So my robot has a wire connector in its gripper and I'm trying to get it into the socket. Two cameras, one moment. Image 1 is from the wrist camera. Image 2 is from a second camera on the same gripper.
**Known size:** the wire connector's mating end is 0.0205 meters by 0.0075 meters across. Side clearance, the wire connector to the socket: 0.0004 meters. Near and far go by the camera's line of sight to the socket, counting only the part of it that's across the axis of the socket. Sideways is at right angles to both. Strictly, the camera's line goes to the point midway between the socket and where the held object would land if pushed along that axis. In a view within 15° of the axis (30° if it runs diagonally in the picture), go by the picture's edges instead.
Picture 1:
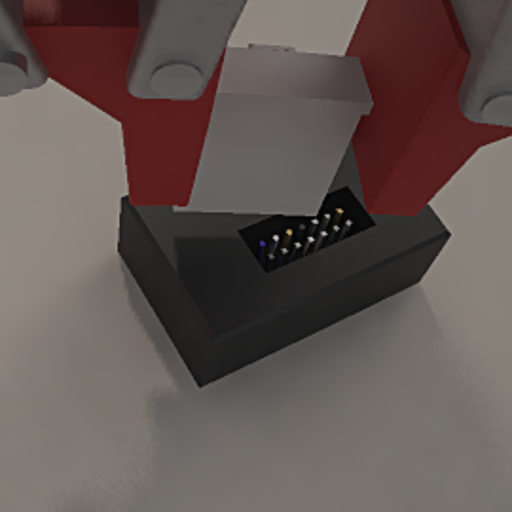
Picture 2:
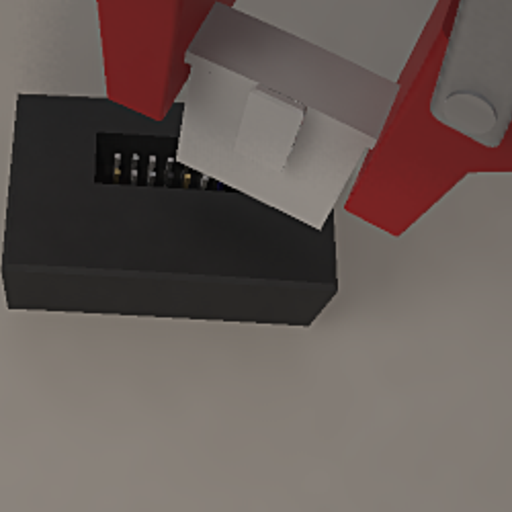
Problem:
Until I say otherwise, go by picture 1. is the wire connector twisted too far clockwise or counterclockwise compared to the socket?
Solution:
clockwise
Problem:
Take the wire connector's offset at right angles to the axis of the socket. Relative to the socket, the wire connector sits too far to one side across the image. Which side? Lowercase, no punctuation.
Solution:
left
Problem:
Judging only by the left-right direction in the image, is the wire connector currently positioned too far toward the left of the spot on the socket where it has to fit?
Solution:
Yes
